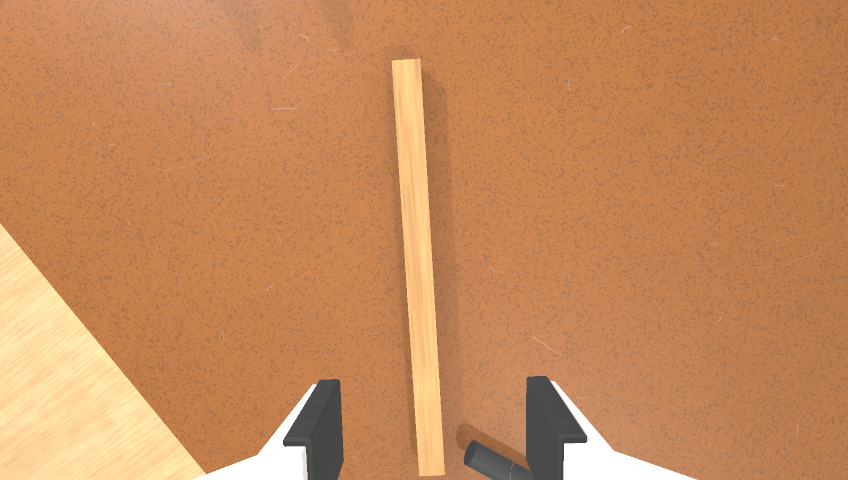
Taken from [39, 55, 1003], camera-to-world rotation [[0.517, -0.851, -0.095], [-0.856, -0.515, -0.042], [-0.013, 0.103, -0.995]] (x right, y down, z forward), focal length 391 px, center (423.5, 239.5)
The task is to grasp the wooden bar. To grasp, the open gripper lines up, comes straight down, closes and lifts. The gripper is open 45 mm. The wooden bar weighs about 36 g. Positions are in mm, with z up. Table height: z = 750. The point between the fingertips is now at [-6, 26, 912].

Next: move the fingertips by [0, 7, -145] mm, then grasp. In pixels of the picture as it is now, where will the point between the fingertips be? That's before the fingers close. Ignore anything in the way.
[421, 282]

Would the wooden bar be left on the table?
Yes

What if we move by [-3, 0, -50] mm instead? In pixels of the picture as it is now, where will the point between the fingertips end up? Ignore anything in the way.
[428, 350]

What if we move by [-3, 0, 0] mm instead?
[427, 429]

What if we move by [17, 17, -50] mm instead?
[418, 282]

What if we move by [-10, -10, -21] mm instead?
[442, 423]

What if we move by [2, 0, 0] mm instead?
[439, 412]

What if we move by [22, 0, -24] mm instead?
[470, 316]

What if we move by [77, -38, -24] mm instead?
[681, 225]
